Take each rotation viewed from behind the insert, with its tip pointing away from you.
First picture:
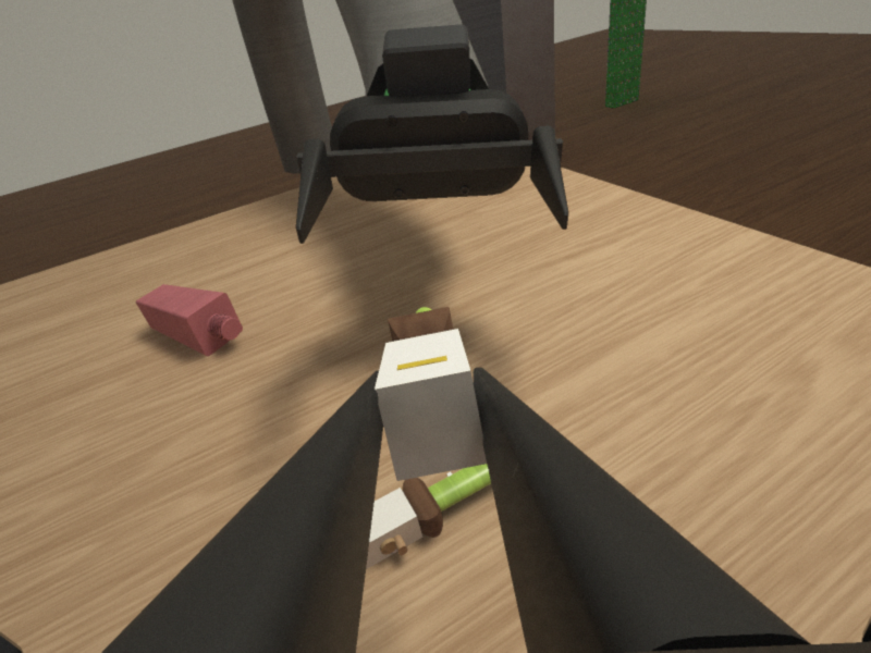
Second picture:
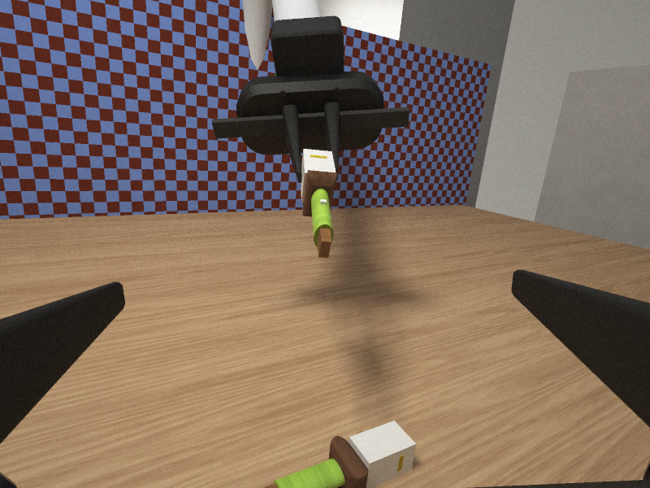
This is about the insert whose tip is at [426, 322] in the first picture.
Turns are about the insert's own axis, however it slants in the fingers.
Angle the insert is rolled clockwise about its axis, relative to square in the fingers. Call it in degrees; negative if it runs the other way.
-10
